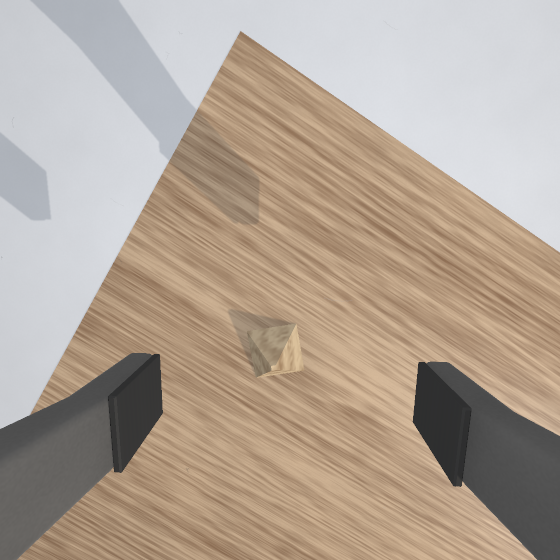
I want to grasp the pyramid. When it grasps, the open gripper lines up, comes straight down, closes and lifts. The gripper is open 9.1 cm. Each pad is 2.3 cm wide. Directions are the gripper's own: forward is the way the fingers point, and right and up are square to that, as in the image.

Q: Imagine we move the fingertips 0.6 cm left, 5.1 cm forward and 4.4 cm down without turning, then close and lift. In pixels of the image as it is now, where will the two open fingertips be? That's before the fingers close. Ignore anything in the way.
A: [191, 412] and [358, 418]

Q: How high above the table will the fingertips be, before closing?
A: 1.3 cm

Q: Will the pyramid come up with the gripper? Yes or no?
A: No
